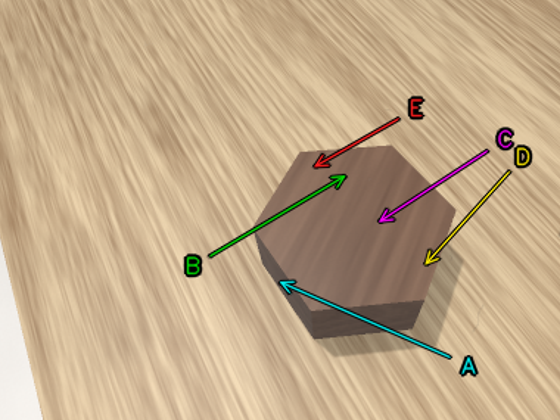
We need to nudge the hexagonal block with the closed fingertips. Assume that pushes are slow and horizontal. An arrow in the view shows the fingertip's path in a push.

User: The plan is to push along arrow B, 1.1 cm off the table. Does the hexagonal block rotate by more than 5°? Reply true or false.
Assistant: true
